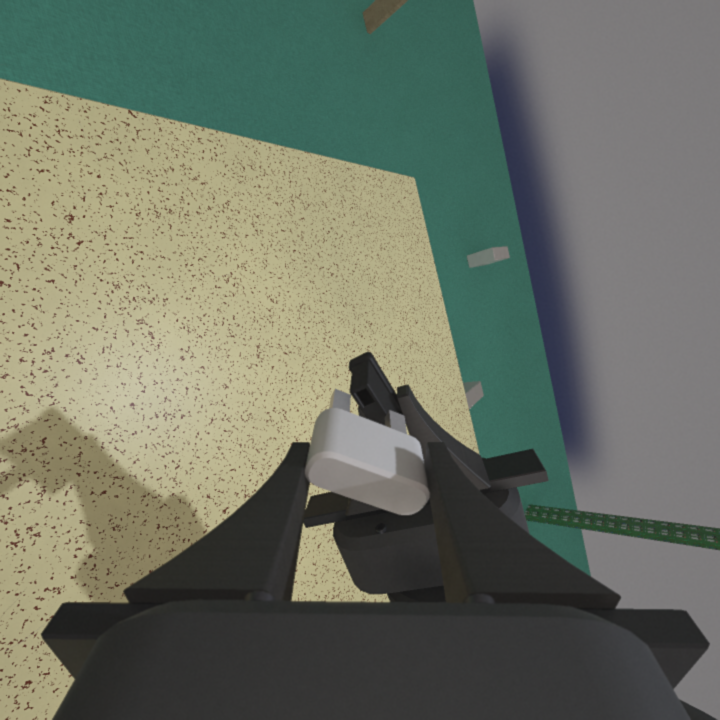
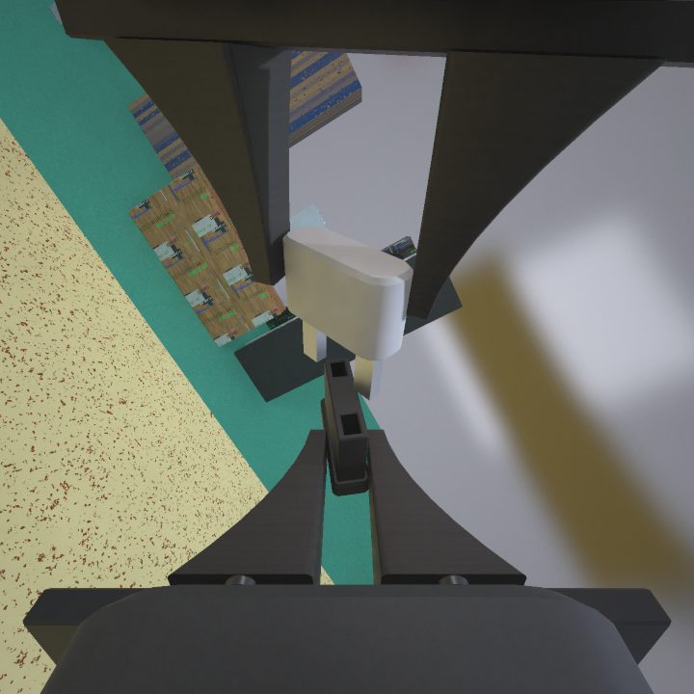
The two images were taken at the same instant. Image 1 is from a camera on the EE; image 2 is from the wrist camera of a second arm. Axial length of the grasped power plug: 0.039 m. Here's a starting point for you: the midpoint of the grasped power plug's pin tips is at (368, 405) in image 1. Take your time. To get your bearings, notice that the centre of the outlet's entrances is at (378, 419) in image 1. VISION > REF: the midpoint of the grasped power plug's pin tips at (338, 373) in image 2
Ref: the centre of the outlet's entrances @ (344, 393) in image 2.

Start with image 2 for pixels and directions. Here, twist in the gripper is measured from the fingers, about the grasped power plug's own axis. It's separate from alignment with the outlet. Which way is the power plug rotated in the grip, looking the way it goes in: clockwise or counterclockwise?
clockwise
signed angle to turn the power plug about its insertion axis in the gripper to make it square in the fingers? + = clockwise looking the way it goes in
-25°
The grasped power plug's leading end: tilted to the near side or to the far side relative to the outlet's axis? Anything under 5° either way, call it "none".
none
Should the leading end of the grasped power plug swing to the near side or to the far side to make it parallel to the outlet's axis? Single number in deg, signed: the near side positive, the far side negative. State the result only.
1
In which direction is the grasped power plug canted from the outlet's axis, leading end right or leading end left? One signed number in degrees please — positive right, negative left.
-1
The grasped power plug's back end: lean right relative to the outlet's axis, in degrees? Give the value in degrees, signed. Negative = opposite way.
1
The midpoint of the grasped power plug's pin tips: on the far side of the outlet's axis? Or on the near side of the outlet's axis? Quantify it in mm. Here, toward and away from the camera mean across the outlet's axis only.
7.8 mm to the far side
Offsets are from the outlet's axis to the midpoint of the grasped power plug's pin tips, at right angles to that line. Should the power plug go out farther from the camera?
No
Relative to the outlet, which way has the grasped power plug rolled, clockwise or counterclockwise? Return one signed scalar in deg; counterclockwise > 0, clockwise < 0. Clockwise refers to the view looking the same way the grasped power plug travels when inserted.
36
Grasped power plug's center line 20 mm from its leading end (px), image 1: (368, 441)
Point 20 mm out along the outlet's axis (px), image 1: (379, 455)
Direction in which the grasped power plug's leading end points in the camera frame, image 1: [0.02, -0.47, 0.88]
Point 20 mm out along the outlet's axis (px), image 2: (345, 336)
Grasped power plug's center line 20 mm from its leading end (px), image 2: (341, 317)
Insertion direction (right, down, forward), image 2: [-0.03, 0.79, 0.61]
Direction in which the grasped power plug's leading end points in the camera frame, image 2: [-0.04, 0.79, 0.62]
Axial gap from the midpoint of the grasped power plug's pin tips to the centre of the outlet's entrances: 0.7 mm
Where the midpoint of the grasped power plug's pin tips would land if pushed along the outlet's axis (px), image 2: (338, 375)
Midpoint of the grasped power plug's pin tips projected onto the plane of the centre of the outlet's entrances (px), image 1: (368, 404)
